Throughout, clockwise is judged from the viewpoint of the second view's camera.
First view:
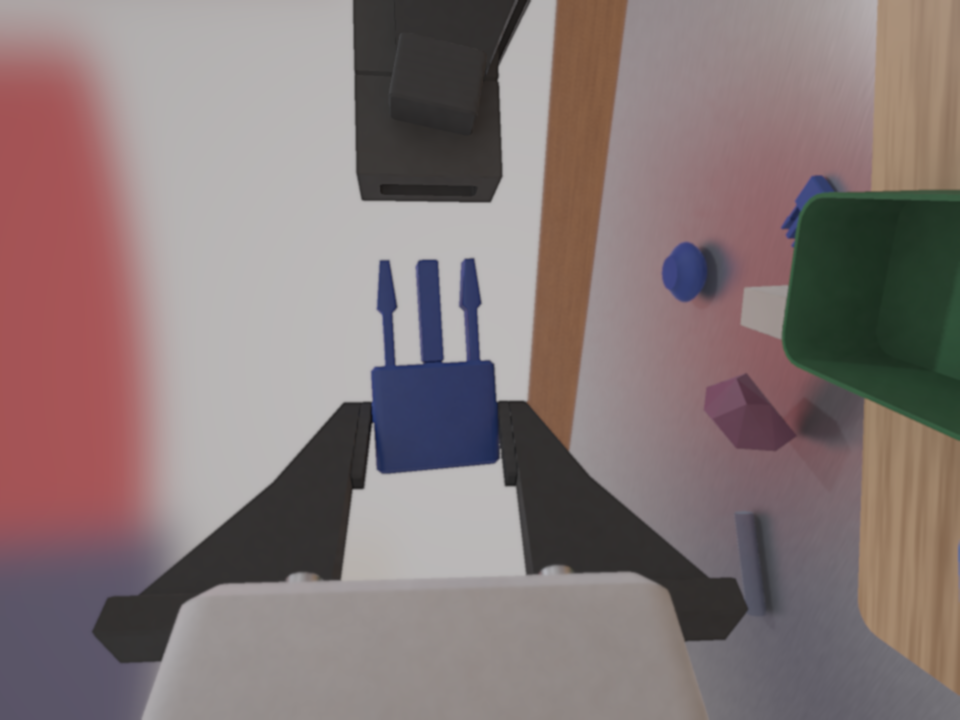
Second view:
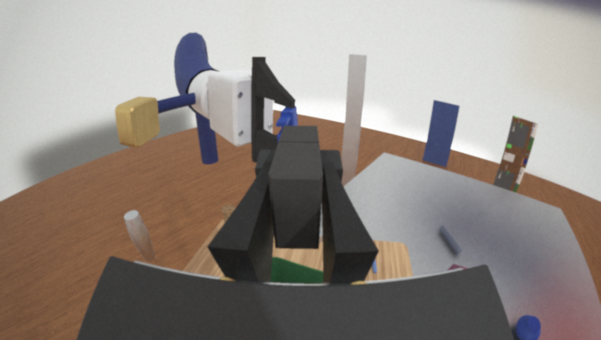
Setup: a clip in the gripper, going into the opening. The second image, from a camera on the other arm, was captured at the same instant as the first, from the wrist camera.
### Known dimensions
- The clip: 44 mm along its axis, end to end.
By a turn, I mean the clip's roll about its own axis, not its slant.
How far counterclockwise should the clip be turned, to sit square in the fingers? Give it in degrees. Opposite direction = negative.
-7.2

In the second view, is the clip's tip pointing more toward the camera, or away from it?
toward
